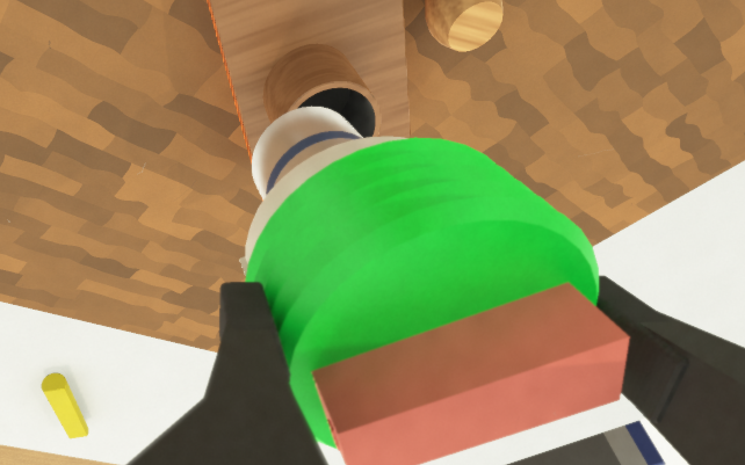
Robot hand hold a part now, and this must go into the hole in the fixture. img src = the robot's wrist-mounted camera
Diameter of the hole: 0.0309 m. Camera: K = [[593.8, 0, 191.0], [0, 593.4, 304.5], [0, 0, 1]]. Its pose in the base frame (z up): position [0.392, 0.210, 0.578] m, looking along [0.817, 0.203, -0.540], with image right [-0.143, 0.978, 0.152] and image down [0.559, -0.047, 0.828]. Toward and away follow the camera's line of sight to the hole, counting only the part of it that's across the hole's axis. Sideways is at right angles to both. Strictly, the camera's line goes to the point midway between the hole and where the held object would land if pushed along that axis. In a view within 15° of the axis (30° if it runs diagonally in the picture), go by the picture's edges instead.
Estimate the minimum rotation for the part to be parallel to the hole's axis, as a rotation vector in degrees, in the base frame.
[2, 7, 1]
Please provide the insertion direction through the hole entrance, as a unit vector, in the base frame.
[0.22, 0.10, -0.97]
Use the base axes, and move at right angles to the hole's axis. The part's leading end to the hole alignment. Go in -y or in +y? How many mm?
+y, 19.1 mm
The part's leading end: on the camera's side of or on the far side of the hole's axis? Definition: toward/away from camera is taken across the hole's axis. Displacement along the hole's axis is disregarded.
Camera's side
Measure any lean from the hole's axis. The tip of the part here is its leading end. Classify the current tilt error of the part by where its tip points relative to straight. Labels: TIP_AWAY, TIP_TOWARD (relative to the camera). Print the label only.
TIP_AWAY
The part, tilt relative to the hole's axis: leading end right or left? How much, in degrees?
Left, 6 deg
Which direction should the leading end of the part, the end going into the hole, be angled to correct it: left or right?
right
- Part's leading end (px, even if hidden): (302, 158)
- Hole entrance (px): (330, 131)
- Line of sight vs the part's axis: 29 deg
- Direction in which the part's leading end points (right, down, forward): [-0.13, -0.60, 0.79]
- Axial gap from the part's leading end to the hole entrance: 33.6 mm
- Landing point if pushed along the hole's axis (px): (280, 105)
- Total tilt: 7 deg
